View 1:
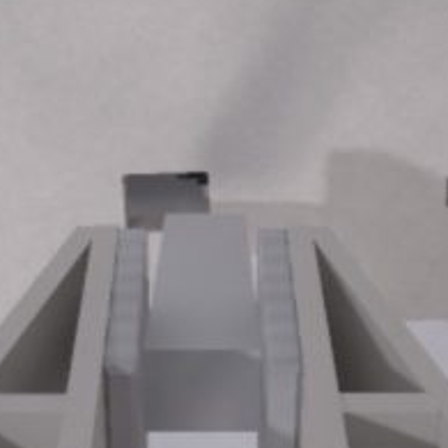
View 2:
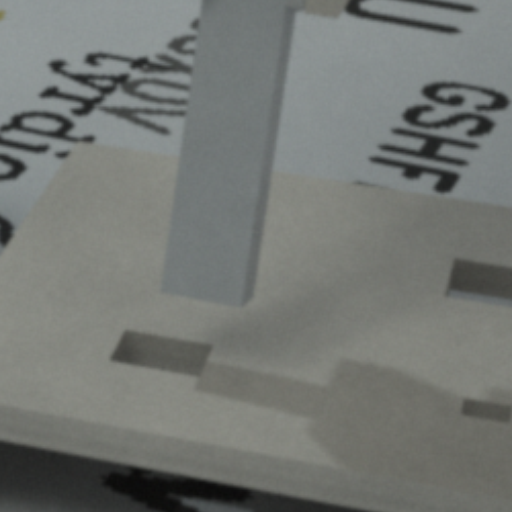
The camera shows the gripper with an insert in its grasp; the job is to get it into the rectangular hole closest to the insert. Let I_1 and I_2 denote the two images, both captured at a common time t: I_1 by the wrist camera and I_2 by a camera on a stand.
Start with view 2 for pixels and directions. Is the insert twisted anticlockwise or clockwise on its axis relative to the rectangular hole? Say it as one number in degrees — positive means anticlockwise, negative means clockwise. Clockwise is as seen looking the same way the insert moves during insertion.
-3

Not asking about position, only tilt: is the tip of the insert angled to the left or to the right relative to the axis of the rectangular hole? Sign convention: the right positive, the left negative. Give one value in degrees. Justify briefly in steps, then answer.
Tip at (207, 294)
30 mm back along its center line: (244, 35)
If it were straight, that would be at (228, 49)
The difference has a component of 16.0 px to the right
At about 9.13 px/mm, that's 16.0 / 9.13 = 1.8 mm
Its back end leans asin(1.8 / 30) = 3° that way, so its tip points to the left
Answer: -3

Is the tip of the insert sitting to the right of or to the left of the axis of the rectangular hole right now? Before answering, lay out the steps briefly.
Tip at (207, 294), rectangular hole at (161, 352)
Gap along the axis ≈ 8.9 mm
Pushed straight in, it lands at (201, 363)
Its miss has a component of 40.0 px to the right
Scale that way ≈ 8.68 px/mm
Offset = 40.0 / 8.68 = 4.6 mm
Answer: right

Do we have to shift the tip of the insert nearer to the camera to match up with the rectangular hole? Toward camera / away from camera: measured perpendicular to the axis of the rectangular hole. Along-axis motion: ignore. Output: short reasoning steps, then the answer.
View 2: tip at (207, 294), rectangular hole at (161, 352)
View 1: tip at (205, 242), rectangular hole at (166, 202)
Let g be the gap along the axis, d the offset away from view 2's camera, and s the offset to the right in view 2
s ≈ 4.6 mm
In view 2 it looks 7.0 mm out along the axis: 0.88 g + 0.47 d = 7.0
In view 1 it looks 4.3 mm out along the axis: 0.45 g - 0.85 d - 0.27 s = 4.3
Solving: g = 8.9 mm, d = -1.8 mm
Answer: no

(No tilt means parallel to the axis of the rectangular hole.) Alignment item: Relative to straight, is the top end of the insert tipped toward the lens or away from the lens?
The top end is tipped 14° away from the lens.

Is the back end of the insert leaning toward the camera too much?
No
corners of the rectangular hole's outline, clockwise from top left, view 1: (121, 174), (208, 171), (211, 229), (126, 233)
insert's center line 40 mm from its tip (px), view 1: (202, 353)
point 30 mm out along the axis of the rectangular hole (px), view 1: (155, 334)
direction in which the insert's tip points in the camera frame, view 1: [0.01, -0.14, 0.99]
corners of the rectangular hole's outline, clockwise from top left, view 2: (125, 329), (213, 345), (199, 376), (108, 360)
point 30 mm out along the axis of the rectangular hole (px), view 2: (180, 115)
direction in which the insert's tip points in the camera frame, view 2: [-0.12, 0.98, 0.15]
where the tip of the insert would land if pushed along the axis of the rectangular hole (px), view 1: (206, 208)
